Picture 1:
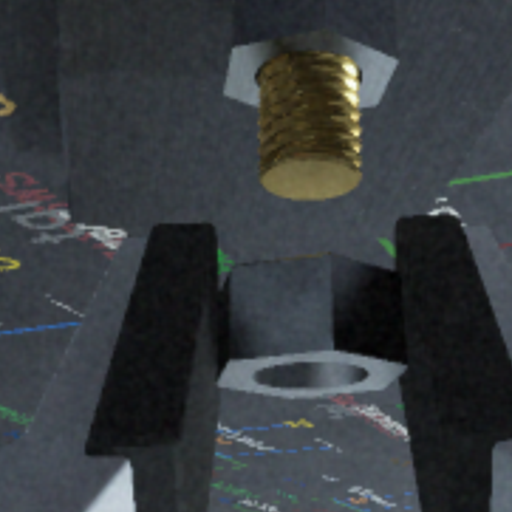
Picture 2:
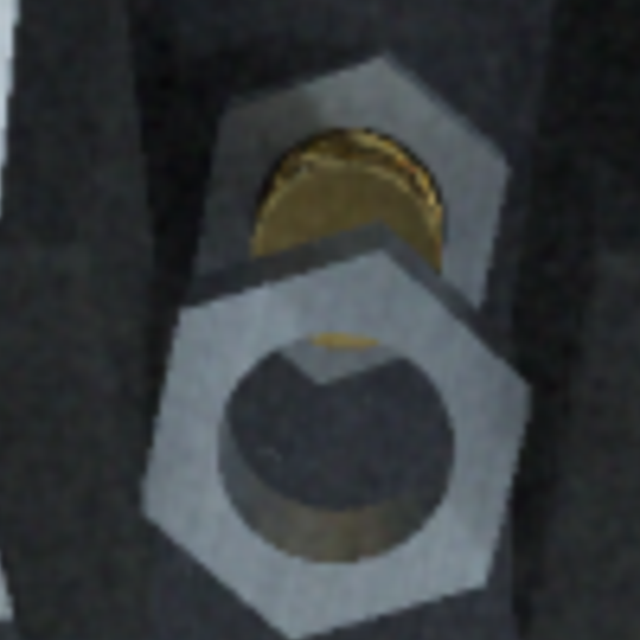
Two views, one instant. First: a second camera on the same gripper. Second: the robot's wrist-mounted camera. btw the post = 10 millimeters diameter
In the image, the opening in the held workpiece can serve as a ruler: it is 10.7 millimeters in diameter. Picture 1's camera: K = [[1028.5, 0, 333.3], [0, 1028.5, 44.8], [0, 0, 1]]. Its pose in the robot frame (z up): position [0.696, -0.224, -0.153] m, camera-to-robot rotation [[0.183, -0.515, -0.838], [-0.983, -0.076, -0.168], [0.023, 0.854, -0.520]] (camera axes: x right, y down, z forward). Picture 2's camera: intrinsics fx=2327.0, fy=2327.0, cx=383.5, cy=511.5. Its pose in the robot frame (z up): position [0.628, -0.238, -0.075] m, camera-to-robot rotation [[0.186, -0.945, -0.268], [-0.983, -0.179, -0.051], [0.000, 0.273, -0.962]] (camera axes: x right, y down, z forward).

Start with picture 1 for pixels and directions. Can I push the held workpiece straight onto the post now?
No. Move the held workpiece 5.8 mm towards the camera. Then guide it straight on.
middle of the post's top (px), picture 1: (310, 180)
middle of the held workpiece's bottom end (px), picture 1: (308, 283)
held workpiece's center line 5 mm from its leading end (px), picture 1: (309, 337)
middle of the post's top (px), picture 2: (346, 257)
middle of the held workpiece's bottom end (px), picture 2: (337, 404)
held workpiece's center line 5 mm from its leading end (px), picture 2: (336, 430)
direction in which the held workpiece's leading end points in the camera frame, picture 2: [-0.01, -0.28, 0.96]
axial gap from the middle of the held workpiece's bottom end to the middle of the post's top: 7.9 mm
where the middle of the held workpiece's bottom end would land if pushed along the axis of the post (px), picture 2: (340, 369)
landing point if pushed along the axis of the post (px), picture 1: (308, 205)
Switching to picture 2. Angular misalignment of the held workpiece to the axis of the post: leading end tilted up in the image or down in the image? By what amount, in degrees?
0.7 degrees up
